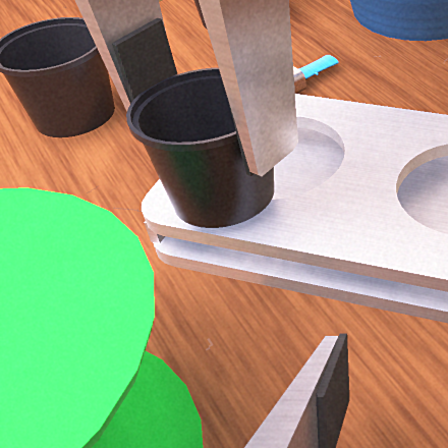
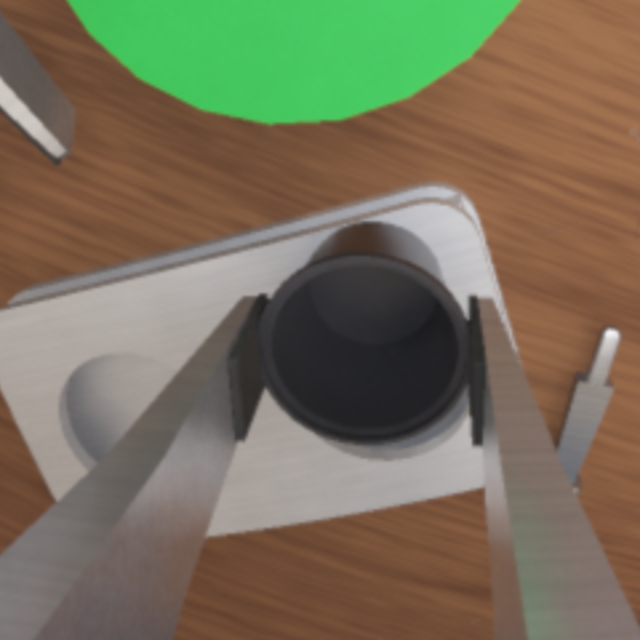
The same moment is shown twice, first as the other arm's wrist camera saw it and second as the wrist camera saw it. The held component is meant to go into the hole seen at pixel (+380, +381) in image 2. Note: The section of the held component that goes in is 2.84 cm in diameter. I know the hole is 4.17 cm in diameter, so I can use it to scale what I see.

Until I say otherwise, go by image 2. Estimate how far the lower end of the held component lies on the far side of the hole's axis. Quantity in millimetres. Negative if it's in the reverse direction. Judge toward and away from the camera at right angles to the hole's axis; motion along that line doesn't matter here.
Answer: -22.9
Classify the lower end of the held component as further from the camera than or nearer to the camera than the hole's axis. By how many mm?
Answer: nearer, 22.9 mm
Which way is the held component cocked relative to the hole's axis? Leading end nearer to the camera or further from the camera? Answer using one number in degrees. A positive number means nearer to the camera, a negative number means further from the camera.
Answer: 1.5
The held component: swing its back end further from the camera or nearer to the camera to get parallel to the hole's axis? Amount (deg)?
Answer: nearer, 1.5°
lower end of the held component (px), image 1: (224, 195)
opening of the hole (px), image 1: (276, 154)
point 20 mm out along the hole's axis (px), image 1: (267, 100)
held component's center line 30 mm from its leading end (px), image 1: (202, 104)
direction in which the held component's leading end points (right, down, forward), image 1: [0.04, 0.80, 0.60]
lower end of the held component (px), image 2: (374, 285)
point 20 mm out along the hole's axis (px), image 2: (371, 429)
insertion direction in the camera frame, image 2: [0.09, -0.18, 0.98]
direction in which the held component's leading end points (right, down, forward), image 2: [0.06, -0.22, 0.97]
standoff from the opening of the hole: 1.6 mm
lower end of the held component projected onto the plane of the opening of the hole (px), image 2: (374, 282)
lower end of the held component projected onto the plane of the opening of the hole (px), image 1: (225, 199)
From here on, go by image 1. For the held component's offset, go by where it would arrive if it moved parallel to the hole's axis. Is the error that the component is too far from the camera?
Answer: No
